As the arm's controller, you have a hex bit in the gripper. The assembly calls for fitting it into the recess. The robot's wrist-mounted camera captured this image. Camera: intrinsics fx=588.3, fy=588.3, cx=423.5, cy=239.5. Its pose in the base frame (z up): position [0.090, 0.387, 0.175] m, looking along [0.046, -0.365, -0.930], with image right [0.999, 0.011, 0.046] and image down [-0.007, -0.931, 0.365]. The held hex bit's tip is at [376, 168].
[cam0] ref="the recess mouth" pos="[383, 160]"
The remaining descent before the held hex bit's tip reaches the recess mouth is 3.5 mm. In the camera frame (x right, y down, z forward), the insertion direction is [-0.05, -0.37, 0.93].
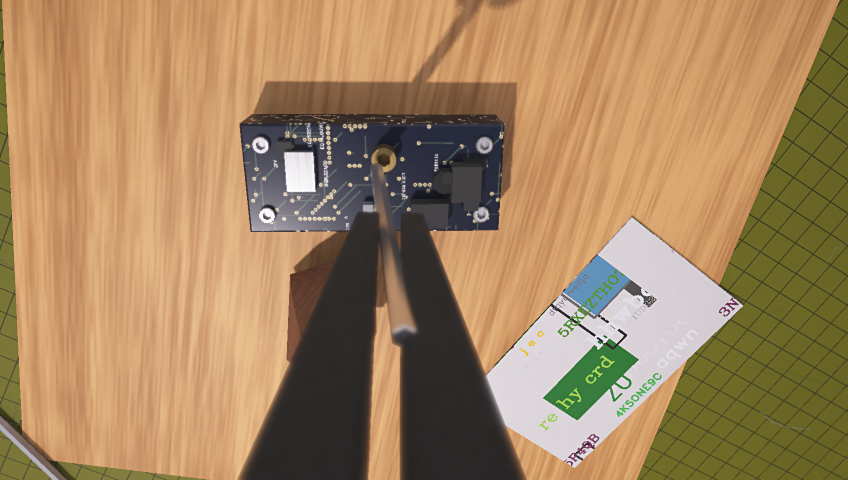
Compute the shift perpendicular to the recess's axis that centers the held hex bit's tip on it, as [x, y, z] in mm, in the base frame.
[1.9, 1.4, 0.0]
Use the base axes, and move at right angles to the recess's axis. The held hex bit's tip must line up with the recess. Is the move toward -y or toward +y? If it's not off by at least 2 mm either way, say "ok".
ok
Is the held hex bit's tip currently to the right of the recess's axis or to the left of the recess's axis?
Left
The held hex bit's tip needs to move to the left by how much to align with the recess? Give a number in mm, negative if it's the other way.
-1.9
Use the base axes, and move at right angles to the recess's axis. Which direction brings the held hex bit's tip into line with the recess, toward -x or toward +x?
+x
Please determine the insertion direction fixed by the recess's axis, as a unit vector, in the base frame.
[0.00, 0.00, -1.00]
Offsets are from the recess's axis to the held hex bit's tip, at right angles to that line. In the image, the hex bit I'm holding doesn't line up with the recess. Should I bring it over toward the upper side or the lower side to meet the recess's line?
upper
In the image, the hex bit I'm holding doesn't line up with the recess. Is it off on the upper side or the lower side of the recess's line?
lower
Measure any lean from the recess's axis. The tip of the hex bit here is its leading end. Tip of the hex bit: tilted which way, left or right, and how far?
4° to the left
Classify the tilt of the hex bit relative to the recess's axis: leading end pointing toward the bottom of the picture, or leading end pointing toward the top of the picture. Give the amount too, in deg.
0 degrees
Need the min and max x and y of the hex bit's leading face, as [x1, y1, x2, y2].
[370, 162, 382, 174]
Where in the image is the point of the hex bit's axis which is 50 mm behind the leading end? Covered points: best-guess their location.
[387, 238]
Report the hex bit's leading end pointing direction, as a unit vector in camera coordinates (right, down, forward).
[-0.12, -0.37, 0.92]
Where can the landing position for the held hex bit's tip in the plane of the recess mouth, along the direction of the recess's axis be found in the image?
[376, 165]
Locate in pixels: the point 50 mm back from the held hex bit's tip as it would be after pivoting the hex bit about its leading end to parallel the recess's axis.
[368, 238]
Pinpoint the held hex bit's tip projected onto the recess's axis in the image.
[383, 163]
